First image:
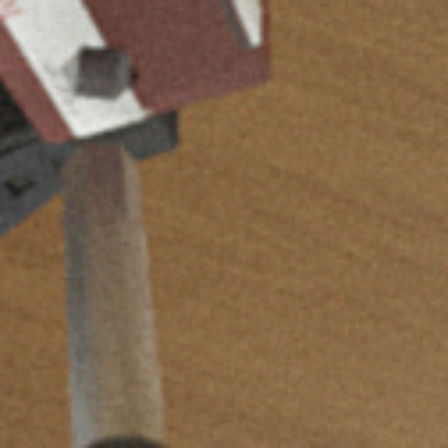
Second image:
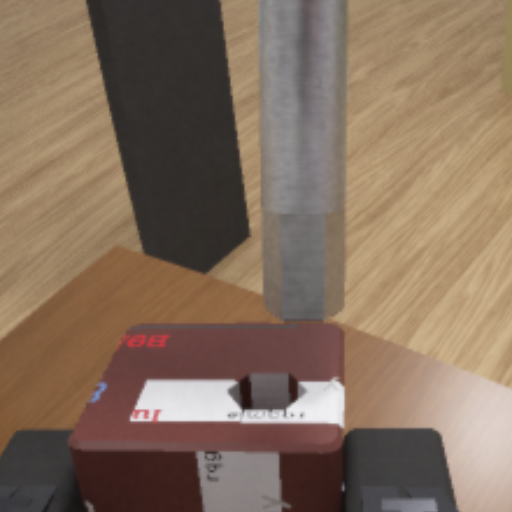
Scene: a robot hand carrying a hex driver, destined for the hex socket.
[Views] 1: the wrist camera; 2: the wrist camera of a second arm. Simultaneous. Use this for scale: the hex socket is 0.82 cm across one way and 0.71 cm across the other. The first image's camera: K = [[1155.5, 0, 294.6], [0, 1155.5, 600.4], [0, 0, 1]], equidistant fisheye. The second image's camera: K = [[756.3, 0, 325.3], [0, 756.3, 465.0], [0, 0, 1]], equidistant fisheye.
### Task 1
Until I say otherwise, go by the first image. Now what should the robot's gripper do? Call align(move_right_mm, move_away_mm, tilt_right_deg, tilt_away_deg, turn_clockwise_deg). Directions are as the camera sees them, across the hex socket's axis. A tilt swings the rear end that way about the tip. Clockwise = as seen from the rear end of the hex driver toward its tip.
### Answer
align(-0.9, -3.9, -6, 3, 2)
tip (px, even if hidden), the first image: (99, 165)
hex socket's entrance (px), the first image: (99, 73)
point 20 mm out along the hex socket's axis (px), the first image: (84, 218)
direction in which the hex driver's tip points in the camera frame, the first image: [-0.15, -0.89, 0.42]
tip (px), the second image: (304, 312)
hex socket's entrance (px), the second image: (266, 391)
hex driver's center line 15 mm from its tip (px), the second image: (303, 150)
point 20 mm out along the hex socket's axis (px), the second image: (258, 196)
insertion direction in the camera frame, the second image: [0.00, 0.80, 0.60]
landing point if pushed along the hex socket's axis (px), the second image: (305, 396)
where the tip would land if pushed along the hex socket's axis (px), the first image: (105, 103)
